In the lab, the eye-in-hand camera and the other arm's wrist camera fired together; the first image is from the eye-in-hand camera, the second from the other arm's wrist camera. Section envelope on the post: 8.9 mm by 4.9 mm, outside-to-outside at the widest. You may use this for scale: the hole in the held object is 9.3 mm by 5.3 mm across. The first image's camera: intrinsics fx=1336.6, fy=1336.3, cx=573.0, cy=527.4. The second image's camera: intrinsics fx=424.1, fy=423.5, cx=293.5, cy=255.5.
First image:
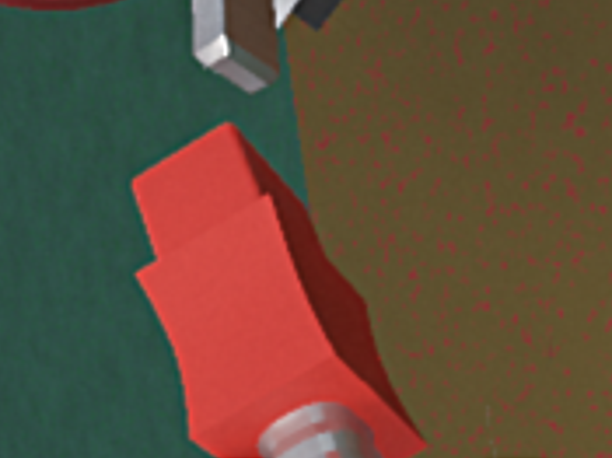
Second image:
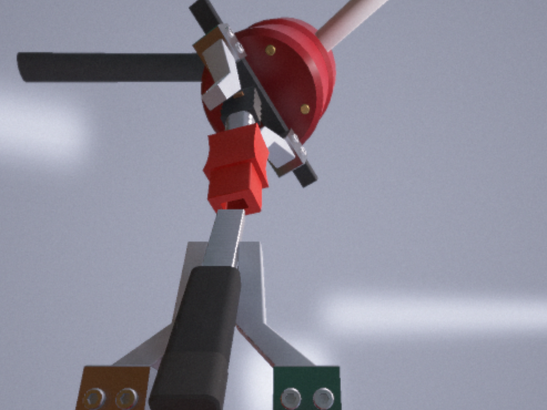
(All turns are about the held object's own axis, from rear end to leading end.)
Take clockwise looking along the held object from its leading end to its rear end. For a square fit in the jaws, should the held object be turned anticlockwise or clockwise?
Anticlockwise
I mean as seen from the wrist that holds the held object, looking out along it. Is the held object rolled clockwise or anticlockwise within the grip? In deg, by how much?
Anticlockwise, 19°
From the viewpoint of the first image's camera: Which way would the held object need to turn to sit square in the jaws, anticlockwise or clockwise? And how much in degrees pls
Clockwise, 19°
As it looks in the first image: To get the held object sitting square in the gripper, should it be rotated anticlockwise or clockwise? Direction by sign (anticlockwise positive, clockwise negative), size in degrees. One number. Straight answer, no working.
-19
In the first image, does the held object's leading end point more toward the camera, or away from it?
Away
